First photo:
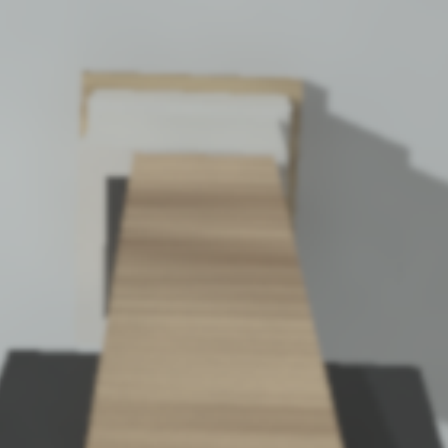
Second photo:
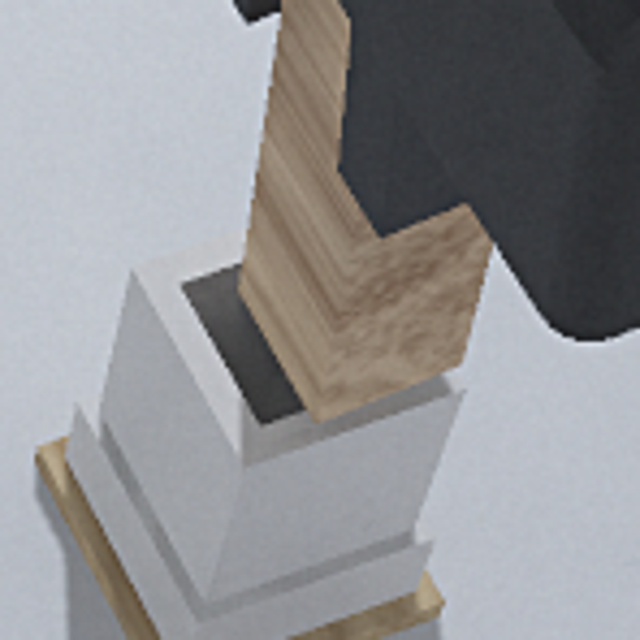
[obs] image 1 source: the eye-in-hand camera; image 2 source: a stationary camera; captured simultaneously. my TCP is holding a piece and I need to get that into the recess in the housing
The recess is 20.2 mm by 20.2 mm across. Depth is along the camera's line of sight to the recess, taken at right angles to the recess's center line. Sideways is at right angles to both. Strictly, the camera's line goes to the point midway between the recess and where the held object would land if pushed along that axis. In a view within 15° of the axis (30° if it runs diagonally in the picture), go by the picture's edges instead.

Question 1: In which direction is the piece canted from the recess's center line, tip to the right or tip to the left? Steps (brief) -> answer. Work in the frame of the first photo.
Tip at x=201, y=219
50 mm back along its center line: x=205, y=369
If it were straight, that would be at x=192, y=325
The difference has a component of 13.5 px to the right
At about 10.02 px/mm, that's 13.5 / 10.02 = 1.3 mm
Its rear end leans asin(1.3 / 50) = 1° that way, so its tip points to the left
Final answer: left
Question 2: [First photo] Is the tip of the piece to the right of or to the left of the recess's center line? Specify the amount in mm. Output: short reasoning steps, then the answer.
Tip at x=201, y=219, recess at x=177, y=250
Gap along the axis ≈ 1.2 mm
Pushed straight in, it lands at x=201, y=217
Its miss has a component of 23.4 px to the right
Scale that way ≈ 7.29 px/mm
Offset = 23.4 / 7.29 = 3.2 mm
Final answer: 3.2 mm right
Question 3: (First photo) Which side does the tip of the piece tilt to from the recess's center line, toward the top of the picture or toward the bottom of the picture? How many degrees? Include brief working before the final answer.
Tip at x=201, y=219
50 mm back along its center line: x=205, y=369
If it were straight, that would be at x=192, y=325
The difference has a component of 44.8 px toward the bottom of the picture
At about 9.54 px/mm, that's 44.8 / 9.54 = 4.7 mm
Its rear end leans asin(4.7 / 50) = 5° that way, so its tip points toward the top of the picture
Final answer: 5° up
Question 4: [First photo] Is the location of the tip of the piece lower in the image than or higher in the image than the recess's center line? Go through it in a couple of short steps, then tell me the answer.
Tip at x=201, y=219, recess at x=177, y=250
Gap along the axis ≈ 1.2 mm
Pushed straight in, it lands at x=201, y=217
Its miss has a component of 33.8 px toward the top of the picture
Scale that way ≈ 7.1 px/mm
Offset = 33.8 / 7.1 = 4.8 mm
Final answer: higher
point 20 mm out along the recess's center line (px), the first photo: x=171, y=288
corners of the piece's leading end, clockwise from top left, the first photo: x=140, y=157, x=266, y=160, x=260, y=279, x=138, y=275
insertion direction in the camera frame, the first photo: [0.09, -0.24, 0.97]
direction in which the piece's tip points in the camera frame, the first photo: [0.06, -0.33, 0.94]
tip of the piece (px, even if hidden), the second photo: x=348, y=330
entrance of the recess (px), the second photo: x=296, y=327
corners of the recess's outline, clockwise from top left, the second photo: x=178, y=283, x=332, y=230, x=417, y=371, x=260, y=426
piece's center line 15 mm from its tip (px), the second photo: x=361, y=270
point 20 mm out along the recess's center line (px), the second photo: x=324, y=235
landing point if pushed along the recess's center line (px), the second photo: x=346, y=335
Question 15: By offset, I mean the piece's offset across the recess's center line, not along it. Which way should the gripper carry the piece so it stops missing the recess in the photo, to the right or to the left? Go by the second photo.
It should carry it to the left.
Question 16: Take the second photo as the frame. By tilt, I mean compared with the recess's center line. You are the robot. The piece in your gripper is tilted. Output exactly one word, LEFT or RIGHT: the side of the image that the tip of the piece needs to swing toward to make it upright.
LEFT
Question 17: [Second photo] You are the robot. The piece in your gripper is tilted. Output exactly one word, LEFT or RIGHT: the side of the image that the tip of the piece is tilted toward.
RIGHT
